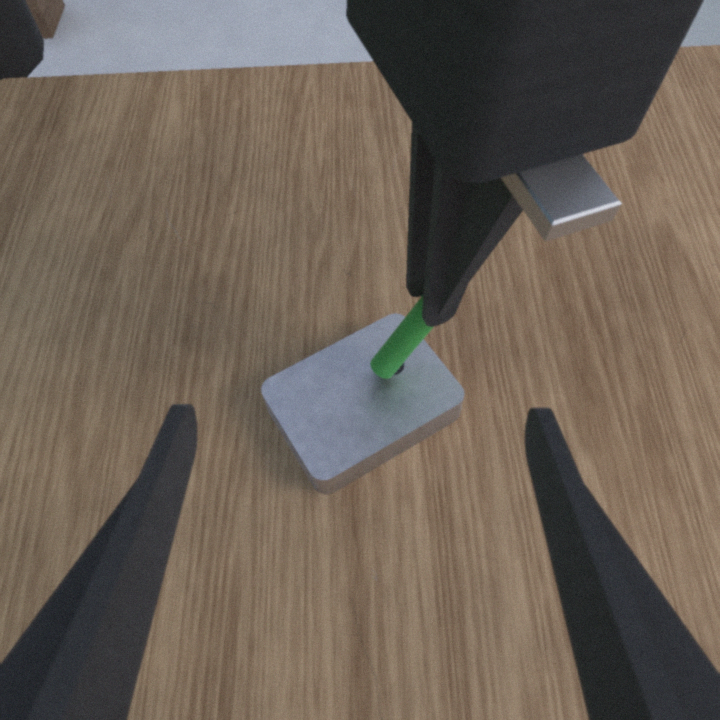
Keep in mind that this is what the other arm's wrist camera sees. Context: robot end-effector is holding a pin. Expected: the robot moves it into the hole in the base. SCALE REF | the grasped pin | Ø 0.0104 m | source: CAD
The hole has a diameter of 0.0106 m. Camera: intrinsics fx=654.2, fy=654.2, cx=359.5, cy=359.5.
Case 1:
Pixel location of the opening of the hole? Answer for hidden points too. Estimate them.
(391, 364)
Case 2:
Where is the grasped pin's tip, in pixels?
(381, 367)
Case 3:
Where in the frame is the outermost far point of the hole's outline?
(391, 353)
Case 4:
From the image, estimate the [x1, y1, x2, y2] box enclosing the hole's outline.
[378, 353, 404, 375]
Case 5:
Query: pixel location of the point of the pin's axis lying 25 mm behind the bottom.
(415, 327)
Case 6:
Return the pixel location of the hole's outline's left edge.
(378, 364)
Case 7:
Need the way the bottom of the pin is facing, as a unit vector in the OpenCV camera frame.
[-0.47, 0.61, 0.64]
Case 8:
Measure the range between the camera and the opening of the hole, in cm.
26.4 cm
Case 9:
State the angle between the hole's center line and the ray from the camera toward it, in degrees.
31°
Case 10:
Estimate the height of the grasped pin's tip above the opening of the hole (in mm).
5.6 mm
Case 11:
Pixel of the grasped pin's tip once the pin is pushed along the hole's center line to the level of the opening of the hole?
(381, 375)
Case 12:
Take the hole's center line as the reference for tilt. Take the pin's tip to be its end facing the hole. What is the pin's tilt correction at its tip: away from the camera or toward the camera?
The tip needs 13° away from the camera.
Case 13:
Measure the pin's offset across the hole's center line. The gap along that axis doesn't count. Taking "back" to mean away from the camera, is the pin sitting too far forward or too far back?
too far forward
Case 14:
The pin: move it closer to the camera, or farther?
Farther
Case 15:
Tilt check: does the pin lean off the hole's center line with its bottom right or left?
Left
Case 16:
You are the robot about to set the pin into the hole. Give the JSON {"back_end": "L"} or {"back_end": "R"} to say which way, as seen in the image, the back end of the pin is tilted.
{"back_end": "R"}
